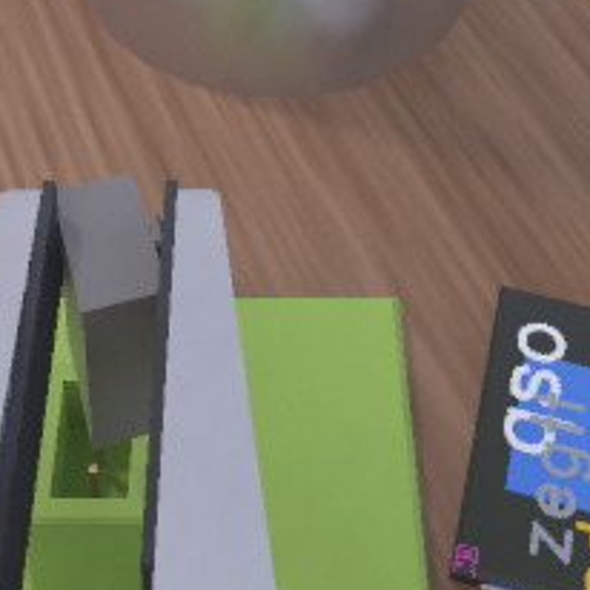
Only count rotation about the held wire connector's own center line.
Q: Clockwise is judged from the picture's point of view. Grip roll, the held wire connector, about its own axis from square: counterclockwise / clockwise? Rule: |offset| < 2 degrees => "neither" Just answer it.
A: counterclockwise
